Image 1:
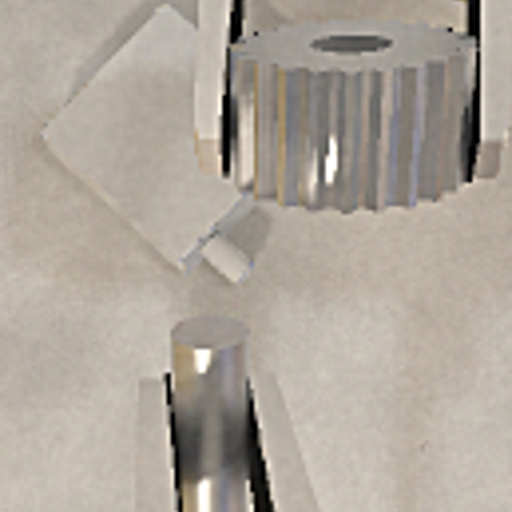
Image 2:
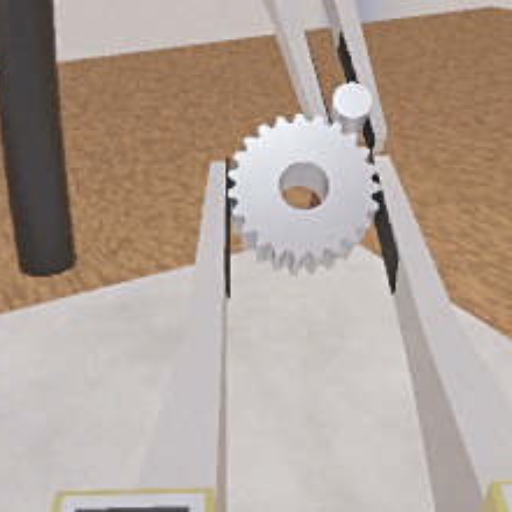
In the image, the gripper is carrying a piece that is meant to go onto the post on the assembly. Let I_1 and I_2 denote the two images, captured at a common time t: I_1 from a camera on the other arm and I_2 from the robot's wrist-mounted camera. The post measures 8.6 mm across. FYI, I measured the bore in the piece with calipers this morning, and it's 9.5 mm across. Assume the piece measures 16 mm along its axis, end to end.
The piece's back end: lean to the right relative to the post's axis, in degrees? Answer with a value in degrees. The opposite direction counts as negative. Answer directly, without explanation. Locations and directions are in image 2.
+1
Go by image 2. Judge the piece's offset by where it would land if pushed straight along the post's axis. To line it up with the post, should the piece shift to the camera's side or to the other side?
the other side
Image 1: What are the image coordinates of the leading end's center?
(346, 174)
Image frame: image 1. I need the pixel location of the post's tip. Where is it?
(210, 331)
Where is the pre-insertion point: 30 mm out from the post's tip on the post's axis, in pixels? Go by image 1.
(207, 56)
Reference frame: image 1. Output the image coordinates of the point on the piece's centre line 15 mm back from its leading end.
(351, 50)
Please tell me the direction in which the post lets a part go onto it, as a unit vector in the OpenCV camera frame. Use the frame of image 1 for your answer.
[0.05, 0.87, 0.49]
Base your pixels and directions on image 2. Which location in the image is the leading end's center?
(298, 207)
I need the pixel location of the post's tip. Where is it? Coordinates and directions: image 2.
(352, 100)
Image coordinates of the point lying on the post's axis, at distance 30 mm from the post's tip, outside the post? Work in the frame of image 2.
(370, 33)
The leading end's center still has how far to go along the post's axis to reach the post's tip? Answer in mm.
8.5 mm
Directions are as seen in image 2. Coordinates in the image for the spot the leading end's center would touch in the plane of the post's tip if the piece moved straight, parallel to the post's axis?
(297, 219)
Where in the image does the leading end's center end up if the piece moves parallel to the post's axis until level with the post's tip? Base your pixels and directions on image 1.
(343, 239)
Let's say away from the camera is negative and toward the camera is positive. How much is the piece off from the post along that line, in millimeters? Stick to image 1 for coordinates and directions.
-26.9 mm
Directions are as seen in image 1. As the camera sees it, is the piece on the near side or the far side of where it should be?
the far side
